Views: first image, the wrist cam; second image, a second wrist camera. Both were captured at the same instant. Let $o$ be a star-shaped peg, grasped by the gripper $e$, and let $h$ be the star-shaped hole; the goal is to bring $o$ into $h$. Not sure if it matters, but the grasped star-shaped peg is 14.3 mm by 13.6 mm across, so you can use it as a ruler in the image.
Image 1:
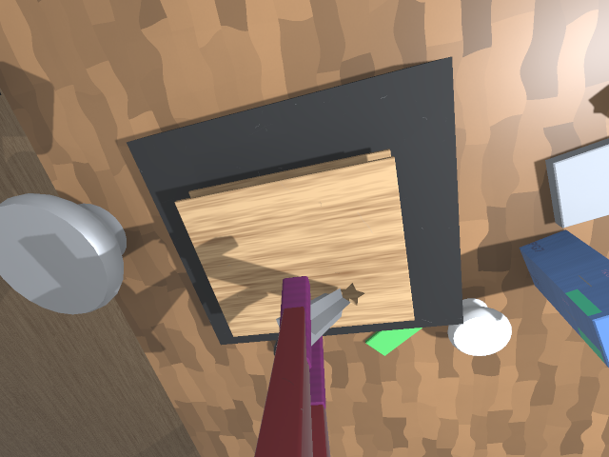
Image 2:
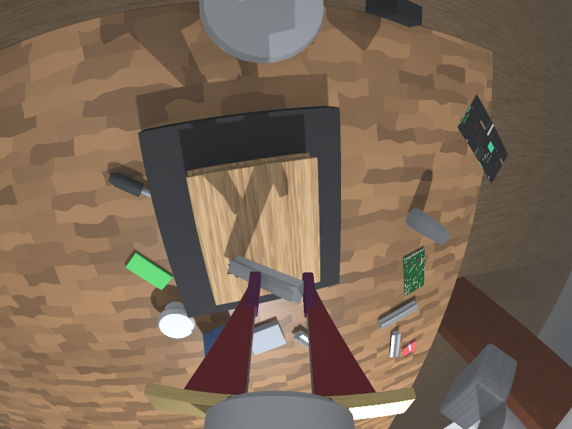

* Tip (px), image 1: [336, 302]
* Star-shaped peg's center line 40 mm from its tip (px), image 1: [312, 319]
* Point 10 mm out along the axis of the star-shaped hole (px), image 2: [237, 277]
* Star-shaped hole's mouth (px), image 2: [235, 269]
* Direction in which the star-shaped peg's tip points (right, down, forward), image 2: [-0.72, -0.14, 0.68]
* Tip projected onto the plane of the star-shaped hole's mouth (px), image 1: [336, 296]
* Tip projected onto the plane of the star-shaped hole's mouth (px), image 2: [234, 261]
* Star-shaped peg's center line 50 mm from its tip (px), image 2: [284, 287]
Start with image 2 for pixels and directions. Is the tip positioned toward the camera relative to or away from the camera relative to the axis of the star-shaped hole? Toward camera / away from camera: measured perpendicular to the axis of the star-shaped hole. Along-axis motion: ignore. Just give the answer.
Toward
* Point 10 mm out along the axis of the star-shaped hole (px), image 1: [350, 307]
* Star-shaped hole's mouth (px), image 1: [350, 294]
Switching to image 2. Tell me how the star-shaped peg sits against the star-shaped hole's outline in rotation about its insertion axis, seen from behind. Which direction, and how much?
Clockwise, 5 degrees
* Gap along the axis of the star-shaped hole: 4 mm
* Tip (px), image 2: [234, 264]
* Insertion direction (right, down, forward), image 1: [0.13, -0.43, 0.89]
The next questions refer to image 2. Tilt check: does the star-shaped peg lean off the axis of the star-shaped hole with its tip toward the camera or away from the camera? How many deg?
Away, 5 deg
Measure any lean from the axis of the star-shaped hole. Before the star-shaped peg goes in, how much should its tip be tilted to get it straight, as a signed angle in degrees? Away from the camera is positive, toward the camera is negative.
-5°
